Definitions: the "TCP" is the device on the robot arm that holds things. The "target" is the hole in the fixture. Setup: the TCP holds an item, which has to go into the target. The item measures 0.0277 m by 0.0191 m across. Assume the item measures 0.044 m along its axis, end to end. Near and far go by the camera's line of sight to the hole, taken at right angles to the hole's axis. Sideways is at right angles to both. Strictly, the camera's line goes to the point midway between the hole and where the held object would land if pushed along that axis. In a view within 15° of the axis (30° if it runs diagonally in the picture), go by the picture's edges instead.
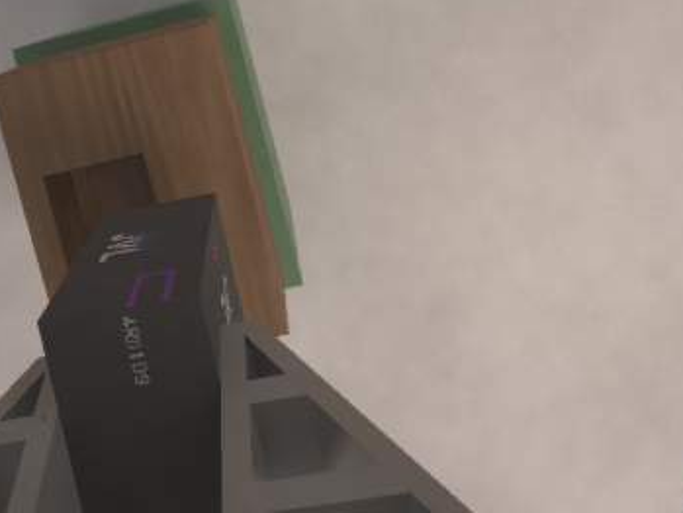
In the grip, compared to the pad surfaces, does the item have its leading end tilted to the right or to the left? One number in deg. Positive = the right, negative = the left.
0
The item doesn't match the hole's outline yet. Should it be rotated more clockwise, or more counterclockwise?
It should be rotated more counterclockwise.
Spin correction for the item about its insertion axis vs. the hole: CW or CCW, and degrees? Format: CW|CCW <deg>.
CCW 2
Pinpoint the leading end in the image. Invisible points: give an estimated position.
[177, 283]
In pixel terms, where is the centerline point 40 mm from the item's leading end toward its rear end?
[148, 405]
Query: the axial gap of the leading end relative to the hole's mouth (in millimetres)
16.4 mm
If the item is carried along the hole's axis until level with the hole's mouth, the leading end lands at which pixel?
[185, 251]
